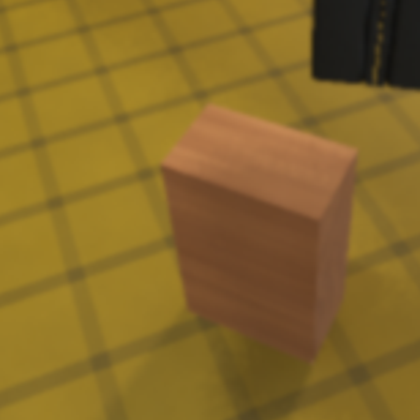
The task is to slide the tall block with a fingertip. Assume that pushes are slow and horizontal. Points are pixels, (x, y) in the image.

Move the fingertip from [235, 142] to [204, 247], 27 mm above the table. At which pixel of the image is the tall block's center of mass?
[262, 239]

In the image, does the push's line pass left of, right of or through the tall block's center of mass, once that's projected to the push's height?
Left of it

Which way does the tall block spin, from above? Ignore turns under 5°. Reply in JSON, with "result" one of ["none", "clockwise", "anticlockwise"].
{"result": "anticlockwise"}
